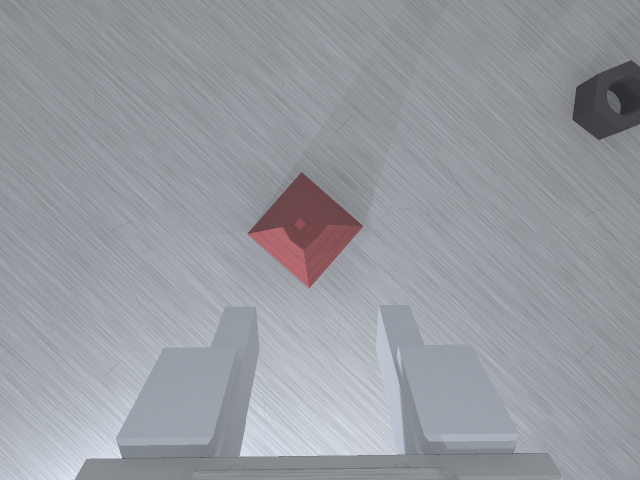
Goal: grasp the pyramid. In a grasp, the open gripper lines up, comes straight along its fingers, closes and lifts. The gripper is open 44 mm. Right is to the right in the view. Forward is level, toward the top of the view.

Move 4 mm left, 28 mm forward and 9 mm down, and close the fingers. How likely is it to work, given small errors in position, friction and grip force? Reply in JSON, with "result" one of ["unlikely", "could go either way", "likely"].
{"result": "could go either way"}
